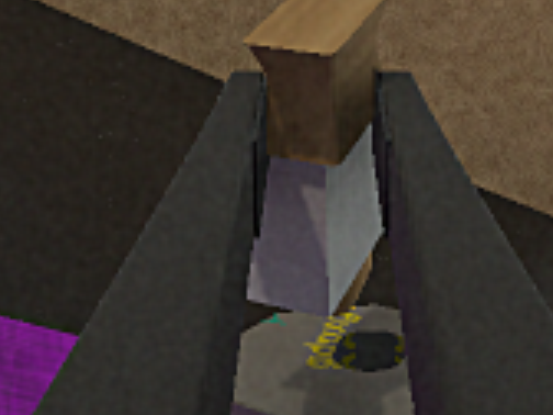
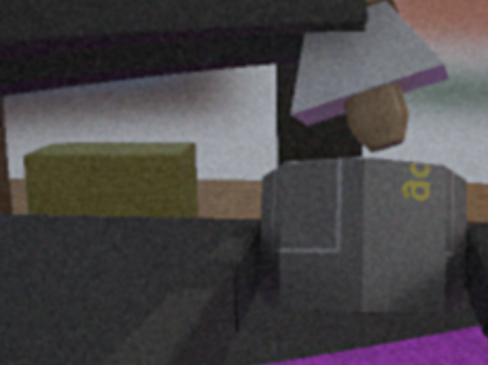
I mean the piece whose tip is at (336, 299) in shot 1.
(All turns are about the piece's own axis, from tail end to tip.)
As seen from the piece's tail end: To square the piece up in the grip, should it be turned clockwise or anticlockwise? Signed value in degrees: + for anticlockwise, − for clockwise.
22.4
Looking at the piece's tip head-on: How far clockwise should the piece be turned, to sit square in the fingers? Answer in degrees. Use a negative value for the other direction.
22.4
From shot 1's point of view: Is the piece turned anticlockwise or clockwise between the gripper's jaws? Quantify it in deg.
22.4° clockwise
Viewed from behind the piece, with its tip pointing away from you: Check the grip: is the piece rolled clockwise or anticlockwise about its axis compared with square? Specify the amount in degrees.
22.4° clockwise
